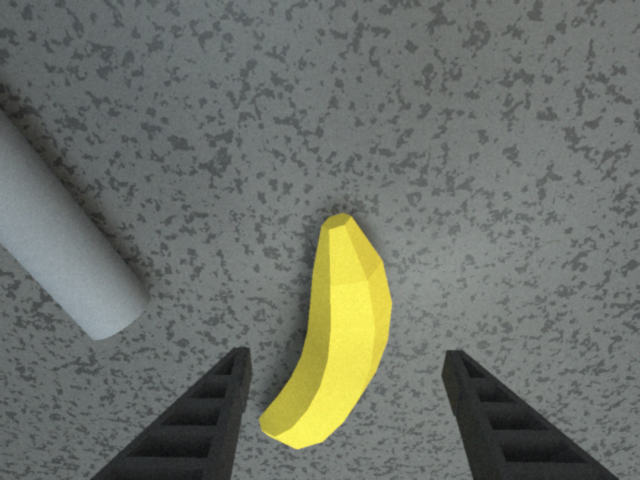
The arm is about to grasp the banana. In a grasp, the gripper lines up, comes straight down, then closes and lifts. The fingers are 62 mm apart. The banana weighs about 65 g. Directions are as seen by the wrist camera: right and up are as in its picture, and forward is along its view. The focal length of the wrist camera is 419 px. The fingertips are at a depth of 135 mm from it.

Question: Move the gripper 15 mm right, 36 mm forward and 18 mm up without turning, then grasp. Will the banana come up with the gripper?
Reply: Yes

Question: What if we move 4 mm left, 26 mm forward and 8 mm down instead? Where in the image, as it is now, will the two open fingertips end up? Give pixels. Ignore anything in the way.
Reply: [253, 362] and [414, 364]
